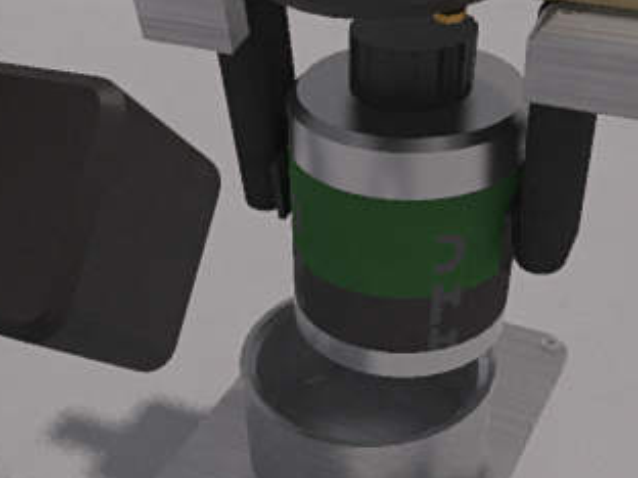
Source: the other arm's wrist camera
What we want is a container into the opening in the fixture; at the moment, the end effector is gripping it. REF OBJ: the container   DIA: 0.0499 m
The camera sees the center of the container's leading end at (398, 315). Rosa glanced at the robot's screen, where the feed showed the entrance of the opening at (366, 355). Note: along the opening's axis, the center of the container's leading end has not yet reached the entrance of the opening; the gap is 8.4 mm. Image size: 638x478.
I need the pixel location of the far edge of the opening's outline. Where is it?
(368, 288)

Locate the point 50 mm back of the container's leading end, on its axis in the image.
(408, 124)

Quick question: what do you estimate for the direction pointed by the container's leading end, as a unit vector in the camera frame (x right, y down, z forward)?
[0.05, 0.75, 0.66]

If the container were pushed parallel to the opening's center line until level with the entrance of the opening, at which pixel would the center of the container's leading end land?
(397, 342)

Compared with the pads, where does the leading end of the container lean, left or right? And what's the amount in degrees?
0.0°

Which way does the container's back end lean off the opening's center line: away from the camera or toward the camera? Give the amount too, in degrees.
Away, 0.9°

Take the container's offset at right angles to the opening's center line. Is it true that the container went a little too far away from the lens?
Yes

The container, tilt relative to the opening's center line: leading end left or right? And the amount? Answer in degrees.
Left, 1.0°
